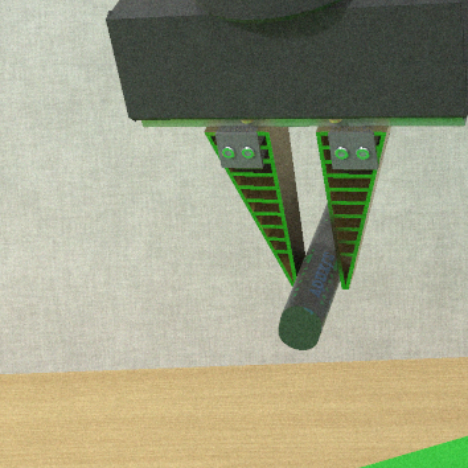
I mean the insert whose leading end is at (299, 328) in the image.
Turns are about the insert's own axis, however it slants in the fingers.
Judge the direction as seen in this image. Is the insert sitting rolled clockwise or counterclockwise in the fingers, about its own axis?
clockwise

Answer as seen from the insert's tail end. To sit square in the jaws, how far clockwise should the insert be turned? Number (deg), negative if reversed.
17

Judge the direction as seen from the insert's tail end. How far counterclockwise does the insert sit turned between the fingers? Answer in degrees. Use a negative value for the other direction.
17

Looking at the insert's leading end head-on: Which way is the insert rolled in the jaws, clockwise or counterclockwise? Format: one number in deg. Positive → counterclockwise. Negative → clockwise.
-17
